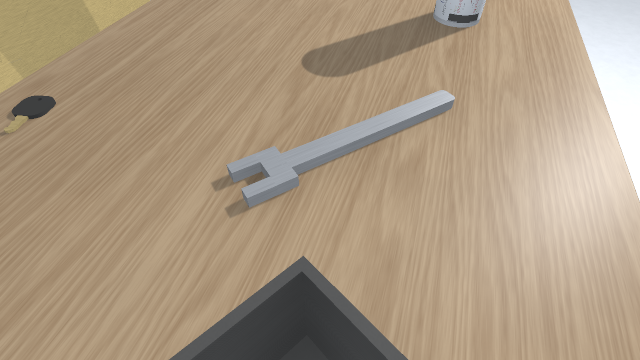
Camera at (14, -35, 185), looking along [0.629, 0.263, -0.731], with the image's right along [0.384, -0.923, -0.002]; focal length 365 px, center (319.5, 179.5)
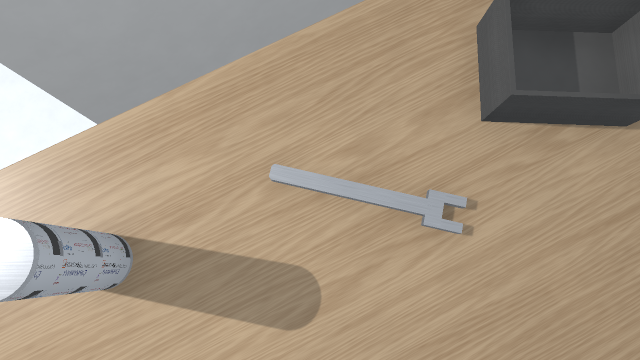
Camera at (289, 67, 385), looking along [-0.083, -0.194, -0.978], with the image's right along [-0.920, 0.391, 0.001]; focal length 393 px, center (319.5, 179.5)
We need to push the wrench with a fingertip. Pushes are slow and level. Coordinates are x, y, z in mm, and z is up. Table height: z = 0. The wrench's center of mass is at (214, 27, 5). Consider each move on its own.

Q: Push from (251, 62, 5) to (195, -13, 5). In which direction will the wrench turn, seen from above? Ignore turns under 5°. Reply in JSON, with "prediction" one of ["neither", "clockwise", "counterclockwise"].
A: {"prediction": "clockwise"}

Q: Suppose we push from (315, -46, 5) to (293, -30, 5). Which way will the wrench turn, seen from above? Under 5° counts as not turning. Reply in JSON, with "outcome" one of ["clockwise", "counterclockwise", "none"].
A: {"outcome": "none"}
